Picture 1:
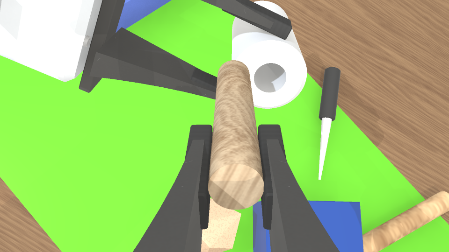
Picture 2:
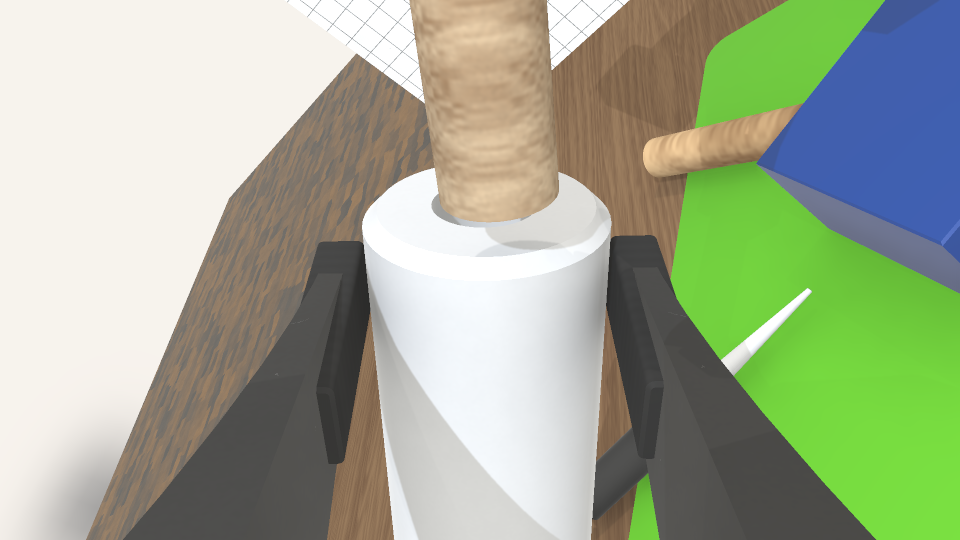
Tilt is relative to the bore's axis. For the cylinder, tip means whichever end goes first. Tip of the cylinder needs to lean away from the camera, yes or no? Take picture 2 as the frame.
No

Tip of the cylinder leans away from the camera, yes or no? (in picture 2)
Yes

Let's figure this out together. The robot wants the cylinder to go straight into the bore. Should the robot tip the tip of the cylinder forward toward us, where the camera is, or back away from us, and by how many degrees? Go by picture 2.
Forward toward us, 2 degrees.

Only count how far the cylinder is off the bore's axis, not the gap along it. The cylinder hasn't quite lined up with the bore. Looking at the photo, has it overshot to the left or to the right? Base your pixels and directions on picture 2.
It has overshot to the right.

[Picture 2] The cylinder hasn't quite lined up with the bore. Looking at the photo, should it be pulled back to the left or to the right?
It should be pulled back to the left.

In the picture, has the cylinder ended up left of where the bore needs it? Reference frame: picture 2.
No

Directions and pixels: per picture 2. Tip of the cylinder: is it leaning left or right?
Right.

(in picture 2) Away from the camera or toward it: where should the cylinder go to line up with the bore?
Away from it

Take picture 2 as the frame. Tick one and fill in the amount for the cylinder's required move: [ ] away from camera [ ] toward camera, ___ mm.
Away from camera, 17.8 mm

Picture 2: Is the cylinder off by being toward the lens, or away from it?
Toward the lens, 17.8 mm.
